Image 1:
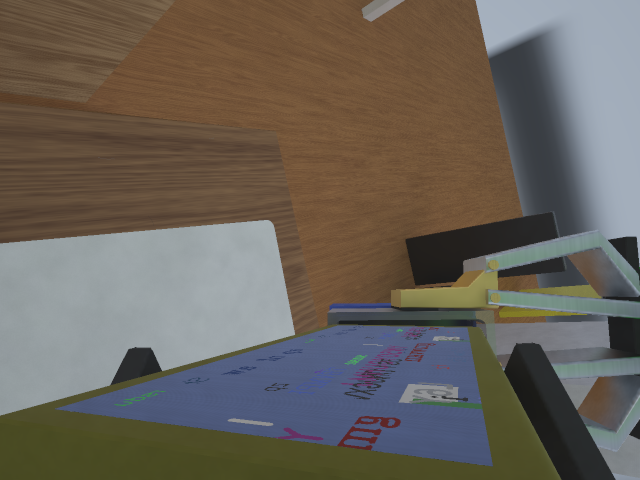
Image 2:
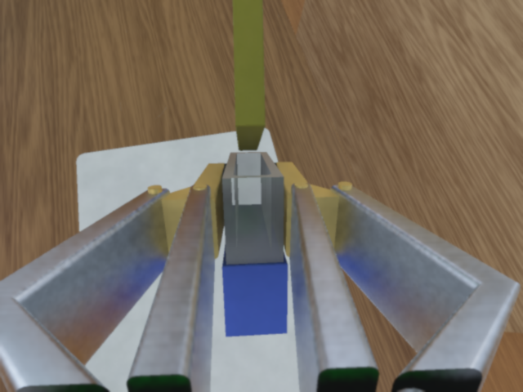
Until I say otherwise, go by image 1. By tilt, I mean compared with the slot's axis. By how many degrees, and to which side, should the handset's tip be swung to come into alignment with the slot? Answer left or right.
14 degrees, left

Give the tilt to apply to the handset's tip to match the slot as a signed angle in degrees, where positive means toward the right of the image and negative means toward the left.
-14°

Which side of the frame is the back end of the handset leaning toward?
Left

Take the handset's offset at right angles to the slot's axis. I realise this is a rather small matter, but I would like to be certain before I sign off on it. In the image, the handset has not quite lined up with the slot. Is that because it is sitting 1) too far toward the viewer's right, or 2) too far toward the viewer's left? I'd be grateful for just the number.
2

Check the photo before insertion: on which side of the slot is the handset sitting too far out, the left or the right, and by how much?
The left, 4.7 mm
